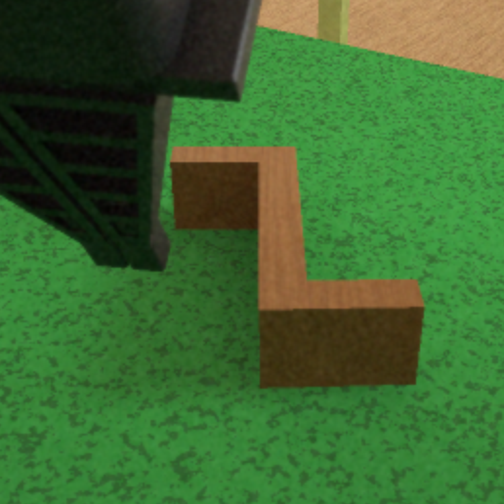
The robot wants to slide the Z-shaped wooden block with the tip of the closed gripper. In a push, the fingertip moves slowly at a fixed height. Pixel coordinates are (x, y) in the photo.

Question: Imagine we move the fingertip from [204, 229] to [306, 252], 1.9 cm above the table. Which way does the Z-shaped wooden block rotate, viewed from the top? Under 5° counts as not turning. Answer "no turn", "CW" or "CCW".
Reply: no turn
